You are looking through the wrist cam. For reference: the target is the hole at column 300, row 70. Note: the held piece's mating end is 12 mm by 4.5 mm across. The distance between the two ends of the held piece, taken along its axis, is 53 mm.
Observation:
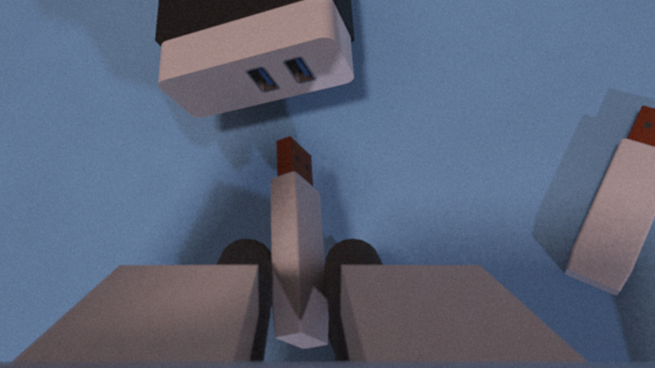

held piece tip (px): (294, 148)
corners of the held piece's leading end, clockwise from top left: (275, 140), (290, 135), (311, 155), (298, 160)
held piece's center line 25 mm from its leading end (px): (297, 230)
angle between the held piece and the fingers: 52 deg
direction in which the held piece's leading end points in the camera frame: [-0.04, -0.85, 0.52]
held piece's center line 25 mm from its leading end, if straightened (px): (297, 234)
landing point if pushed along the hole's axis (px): (291, 59)
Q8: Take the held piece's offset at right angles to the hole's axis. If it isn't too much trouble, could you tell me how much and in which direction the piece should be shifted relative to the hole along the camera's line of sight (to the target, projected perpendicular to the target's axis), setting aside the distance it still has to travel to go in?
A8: 6.2 mm away from the camera
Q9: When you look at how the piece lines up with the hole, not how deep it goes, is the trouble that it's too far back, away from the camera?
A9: No
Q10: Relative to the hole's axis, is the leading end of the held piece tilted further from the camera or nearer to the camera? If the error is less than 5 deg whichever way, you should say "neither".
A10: further
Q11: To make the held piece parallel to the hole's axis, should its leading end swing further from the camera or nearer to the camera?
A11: nearer
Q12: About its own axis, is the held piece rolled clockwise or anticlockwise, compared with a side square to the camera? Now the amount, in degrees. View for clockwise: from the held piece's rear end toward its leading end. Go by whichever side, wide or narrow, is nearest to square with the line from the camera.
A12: 29 deg anticlockwise
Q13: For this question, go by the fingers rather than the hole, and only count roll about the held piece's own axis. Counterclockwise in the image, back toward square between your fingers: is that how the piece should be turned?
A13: No
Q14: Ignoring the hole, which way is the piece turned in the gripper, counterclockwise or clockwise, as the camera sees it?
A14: It's turned counterclockwise in the gripper.
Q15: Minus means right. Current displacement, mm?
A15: 2.5 mm
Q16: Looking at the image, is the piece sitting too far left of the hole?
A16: Yes
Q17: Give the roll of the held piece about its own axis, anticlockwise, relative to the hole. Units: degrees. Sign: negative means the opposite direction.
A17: 8
